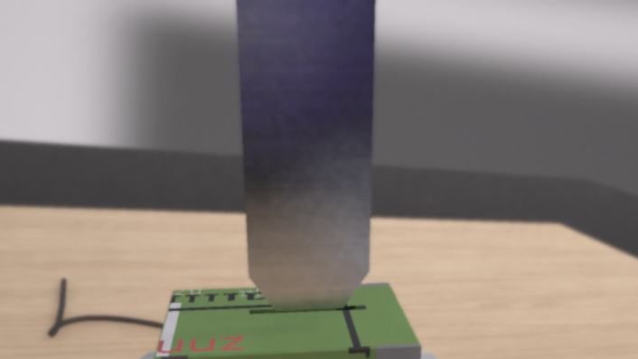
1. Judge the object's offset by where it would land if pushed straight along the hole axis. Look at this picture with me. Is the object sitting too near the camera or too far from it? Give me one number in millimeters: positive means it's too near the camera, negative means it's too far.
+7.4 mm
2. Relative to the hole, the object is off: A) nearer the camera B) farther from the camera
A
